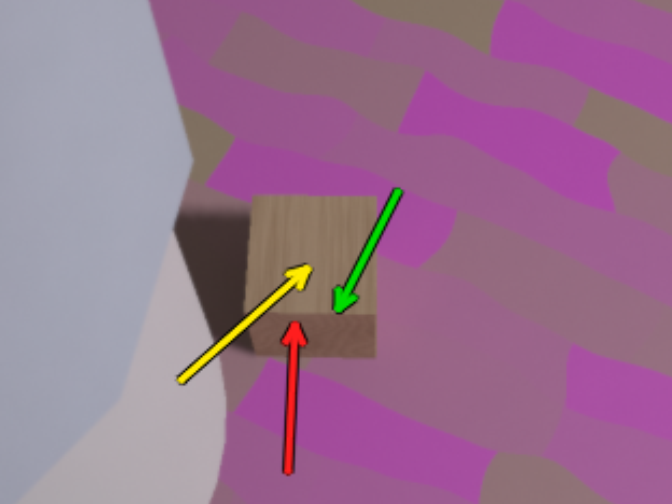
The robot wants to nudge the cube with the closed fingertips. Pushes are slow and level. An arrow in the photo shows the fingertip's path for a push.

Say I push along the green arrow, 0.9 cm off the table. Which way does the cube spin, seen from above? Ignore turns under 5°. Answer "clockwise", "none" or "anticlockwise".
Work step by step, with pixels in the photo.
The push goes from [398, 191] to [338, 308].
In the photo, it goes mostly down.
The center of mass is at [315, 278]. Projected to the push's height, it's at [316, 289].
The push's line passes right of the center of mass.
Pushing down, right of the center of mass, turns it clockwise.
Answer: clockwise
